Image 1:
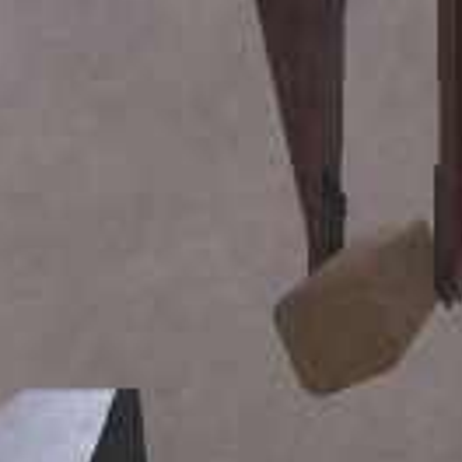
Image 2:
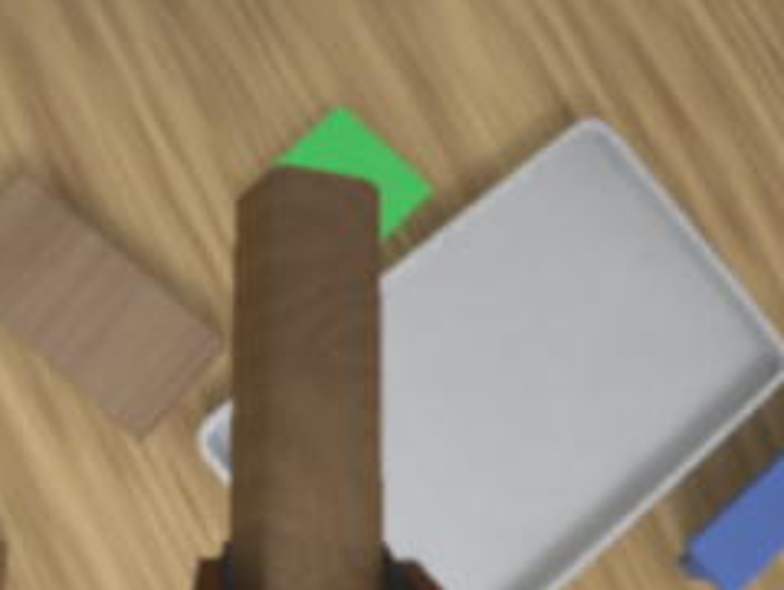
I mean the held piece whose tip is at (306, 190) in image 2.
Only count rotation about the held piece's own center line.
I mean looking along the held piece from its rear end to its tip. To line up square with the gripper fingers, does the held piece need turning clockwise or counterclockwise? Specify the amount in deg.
counterclockwise, 20°
